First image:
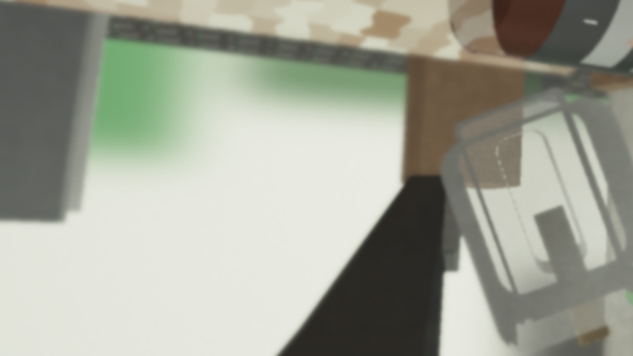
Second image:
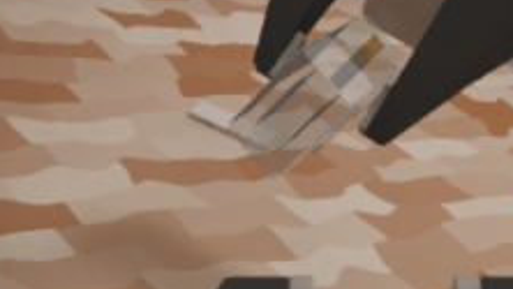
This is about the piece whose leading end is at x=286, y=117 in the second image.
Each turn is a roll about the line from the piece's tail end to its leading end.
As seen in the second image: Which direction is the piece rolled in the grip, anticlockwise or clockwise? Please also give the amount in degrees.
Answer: clockwise, 20°
